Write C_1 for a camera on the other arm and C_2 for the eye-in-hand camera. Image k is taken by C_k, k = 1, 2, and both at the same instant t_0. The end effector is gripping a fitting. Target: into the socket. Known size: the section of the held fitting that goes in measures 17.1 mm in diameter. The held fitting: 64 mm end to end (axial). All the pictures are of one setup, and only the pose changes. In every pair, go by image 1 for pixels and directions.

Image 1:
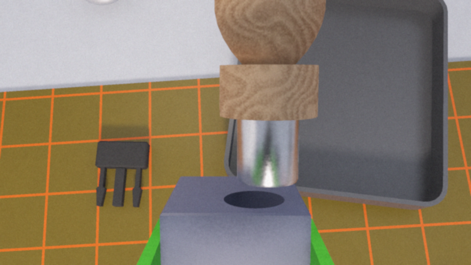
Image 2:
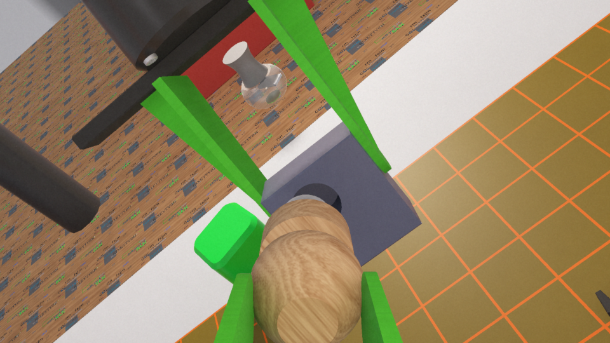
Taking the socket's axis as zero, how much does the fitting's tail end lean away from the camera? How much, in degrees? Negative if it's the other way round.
0
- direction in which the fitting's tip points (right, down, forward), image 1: [0.00, 0.99, 0.14]

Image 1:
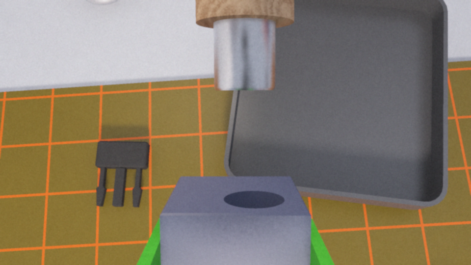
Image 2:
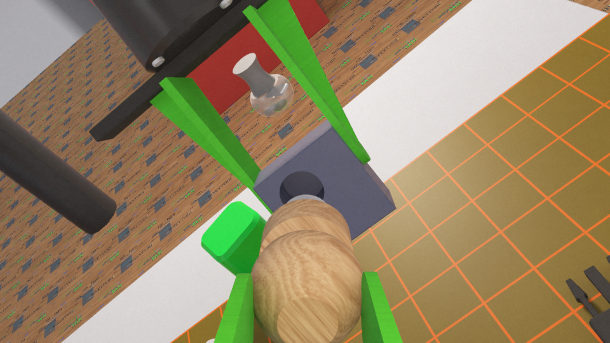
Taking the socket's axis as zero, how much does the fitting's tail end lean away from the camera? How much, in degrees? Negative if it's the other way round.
2
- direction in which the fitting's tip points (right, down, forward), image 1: [0.01, 1.00, 0.10]

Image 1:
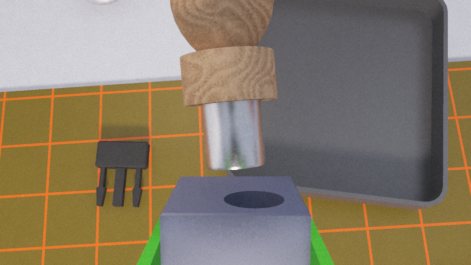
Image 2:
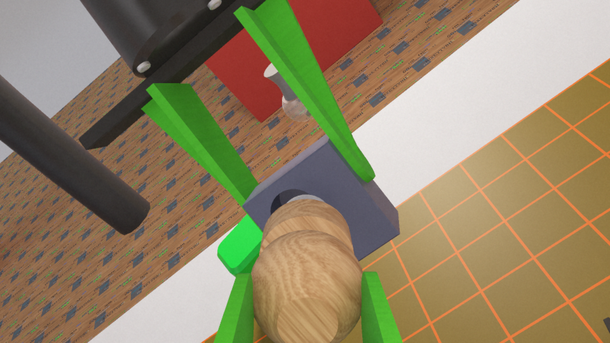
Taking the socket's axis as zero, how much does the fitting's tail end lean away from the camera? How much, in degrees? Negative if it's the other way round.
6
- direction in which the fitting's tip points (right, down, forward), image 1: [0.09, 1.00, 0.03]

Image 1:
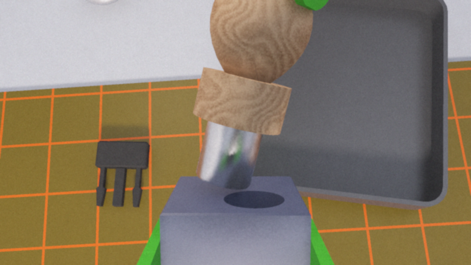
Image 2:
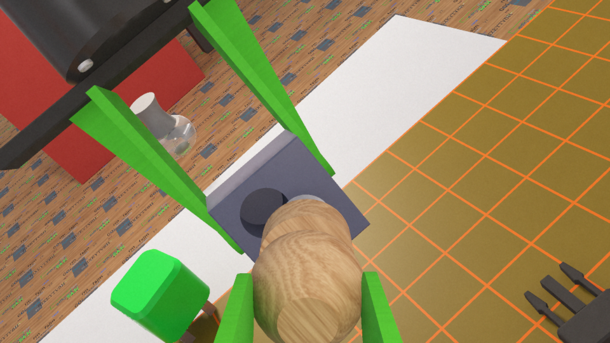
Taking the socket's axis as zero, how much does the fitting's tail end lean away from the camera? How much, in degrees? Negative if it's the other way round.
-1
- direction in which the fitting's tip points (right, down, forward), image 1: [-0.23, 0.96, 0.16]
